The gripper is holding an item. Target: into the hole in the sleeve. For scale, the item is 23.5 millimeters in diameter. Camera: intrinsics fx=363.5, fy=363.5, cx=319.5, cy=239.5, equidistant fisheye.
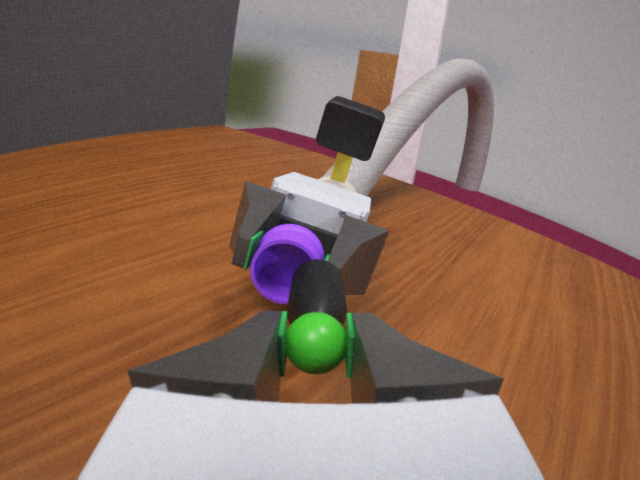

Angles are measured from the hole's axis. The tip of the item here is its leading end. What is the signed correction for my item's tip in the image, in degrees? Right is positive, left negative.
3°

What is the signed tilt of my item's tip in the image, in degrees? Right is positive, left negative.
-3°

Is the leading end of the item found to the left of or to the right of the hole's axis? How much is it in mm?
16 mm right

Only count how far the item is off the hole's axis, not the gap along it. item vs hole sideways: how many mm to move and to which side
16 mm, left
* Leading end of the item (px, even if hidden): [317, 282]
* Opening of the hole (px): [284, 273]
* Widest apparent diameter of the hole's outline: 62 px
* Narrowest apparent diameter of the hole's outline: 56 px
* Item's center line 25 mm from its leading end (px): [316, 309]
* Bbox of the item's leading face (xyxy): [292, 259, 342, 304]
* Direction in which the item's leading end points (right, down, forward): [0.00, -0.31, 0.95]
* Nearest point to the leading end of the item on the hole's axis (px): [283, 275]
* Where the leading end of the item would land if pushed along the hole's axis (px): [317, 280]
